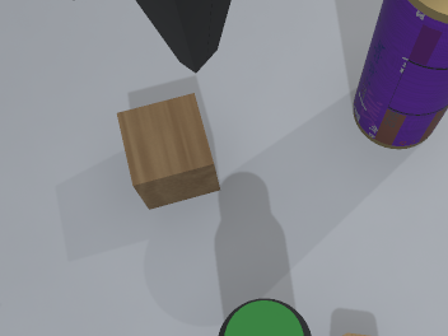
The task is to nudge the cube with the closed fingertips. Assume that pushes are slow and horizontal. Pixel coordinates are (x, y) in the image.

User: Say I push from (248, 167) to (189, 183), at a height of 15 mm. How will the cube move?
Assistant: It slides, and turns clockwise by about 40° (seen from above).
